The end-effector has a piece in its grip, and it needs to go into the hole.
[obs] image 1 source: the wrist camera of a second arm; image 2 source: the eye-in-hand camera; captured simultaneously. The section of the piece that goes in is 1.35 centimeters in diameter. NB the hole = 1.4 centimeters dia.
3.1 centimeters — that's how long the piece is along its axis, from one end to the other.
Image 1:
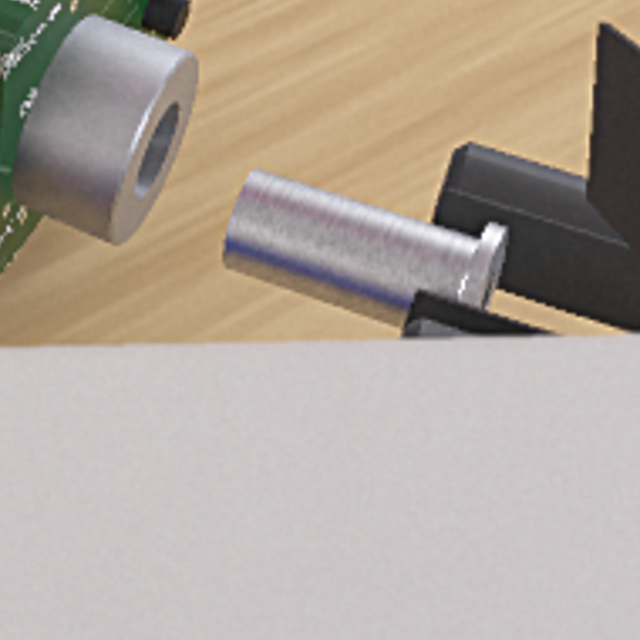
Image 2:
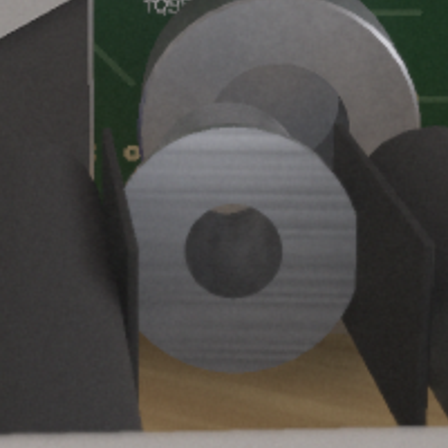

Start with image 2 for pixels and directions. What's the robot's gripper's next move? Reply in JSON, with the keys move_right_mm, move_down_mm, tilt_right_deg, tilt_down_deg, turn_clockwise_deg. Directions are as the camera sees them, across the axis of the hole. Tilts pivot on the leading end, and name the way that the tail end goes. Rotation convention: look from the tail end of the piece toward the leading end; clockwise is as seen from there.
{"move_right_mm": 5.2, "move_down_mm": -0.4, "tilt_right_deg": 0, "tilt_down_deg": 6, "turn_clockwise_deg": 0}
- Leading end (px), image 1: (242, 218)
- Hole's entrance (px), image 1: (157, 150)
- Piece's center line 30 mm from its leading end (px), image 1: (474, 295)
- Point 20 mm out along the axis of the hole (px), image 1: (298, 208)
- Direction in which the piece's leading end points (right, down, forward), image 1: [-0.88, -0.27, 0.38]
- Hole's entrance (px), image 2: (277, 132)
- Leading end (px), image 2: (226, 175)
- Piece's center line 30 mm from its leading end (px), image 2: (233, 247)
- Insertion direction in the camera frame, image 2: [0.11, -0.25, 0.96]
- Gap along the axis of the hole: 14.3 mm
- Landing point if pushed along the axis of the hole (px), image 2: (224, 135)
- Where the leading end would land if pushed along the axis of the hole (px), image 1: (141, 176)
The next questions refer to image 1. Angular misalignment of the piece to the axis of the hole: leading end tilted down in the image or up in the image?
Down
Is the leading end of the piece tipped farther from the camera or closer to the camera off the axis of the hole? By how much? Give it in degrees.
Farther, 5 deg
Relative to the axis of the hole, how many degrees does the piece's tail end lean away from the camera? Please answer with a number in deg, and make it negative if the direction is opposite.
-5
